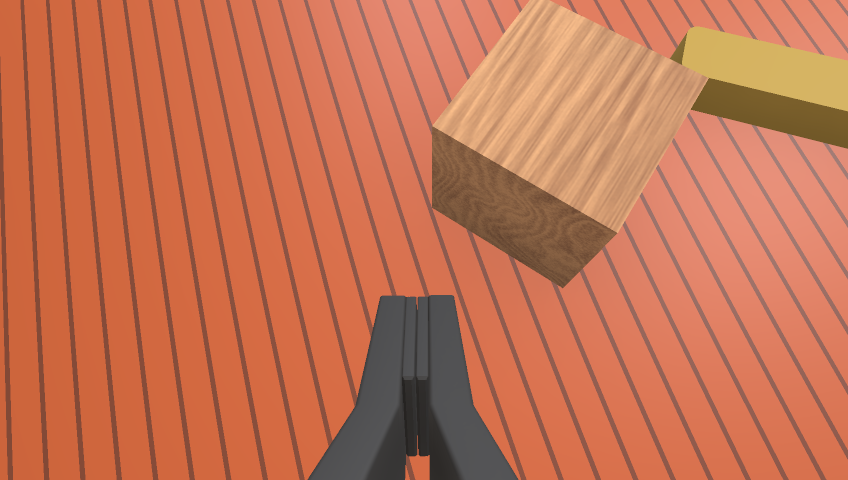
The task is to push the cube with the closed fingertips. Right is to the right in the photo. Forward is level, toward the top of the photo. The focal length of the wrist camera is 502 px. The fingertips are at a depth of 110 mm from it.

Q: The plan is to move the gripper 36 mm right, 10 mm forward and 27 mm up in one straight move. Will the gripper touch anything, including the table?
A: No.

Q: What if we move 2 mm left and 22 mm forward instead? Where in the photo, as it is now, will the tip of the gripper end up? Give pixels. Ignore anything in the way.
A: (409, 241)

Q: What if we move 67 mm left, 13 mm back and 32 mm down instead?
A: (176, 403)

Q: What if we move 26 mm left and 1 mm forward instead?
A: (302, 331)

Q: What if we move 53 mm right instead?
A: (659, 335)

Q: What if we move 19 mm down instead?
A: (420, 347)

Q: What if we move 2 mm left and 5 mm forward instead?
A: (410, 314)
